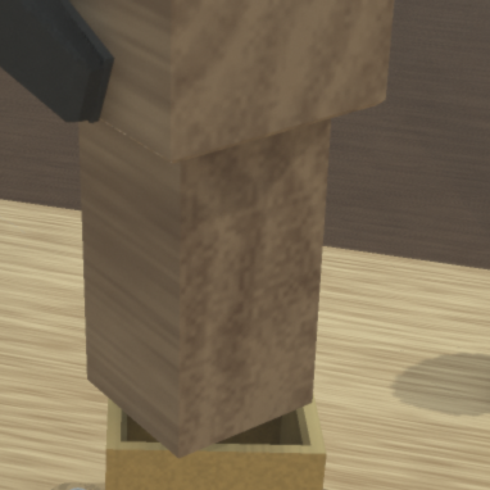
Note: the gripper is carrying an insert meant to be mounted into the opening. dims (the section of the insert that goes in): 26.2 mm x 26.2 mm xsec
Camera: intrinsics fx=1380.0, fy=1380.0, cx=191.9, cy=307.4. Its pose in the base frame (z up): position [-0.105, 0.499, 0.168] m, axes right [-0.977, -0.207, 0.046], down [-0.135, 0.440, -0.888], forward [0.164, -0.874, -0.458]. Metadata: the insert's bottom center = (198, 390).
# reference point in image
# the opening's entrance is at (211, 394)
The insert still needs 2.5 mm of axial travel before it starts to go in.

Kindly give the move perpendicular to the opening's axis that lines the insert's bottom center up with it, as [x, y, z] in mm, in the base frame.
[-1.6, -3.7, 0.0]

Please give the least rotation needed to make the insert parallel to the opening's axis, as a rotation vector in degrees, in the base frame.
[4, -1, 0]

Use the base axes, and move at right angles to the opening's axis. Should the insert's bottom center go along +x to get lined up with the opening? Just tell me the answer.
no

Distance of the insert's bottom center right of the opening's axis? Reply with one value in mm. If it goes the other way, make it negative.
-2.2

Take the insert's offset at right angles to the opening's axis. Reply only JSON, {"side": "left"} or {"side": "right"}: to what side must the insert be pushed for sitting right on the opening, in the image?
{"side": "right"}

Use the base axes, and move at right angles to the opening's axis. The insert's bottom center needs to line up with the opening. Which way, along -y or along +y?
-y

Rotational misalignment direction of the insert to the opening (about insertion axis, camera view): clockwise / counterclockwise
counterclockwise

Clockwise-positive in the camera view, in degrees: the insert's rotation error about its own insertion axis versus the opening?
-34°

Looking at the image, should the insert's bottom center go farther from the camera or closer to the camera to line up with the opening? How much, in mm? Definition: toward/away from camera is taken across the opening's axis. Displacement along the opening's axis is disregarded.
3.4 mm farther

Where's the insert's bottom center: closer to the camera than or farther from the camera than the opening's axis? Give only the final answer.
closer

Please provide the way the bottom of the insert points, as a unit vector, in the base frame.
[-0.02, -0.06, -1.00]

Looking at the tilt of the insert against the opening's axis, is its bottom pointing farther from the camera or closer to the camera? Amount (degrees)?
3° farther

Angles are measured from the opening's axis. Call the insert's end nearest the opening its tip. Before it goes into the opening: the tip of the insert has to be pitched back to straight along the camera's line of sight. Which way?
Toward the lens

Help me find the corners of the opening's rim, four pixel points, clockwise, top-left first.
(128, 351), (287, 355), (304, 442), (126, 438)

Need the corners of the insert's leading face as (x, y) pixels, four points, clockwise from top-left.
(87, 379), (215, 332), (312, 402), (178, 458)

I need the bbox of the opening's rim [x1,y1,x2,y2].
[126, 351, 304, 442]

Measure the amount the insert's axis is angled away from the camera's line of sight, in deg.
56

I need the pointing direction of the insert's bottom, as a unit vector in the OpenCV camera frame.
[-0.01, 0.86, 0.51]

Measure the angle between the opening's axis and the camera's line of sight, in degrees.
59

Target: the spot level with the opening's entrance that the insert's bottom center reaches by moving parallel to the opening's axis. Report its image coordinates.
(197, 404)

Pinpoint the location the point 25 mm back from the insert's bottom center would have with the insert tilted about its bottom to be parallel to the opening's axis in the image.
(206, 251)
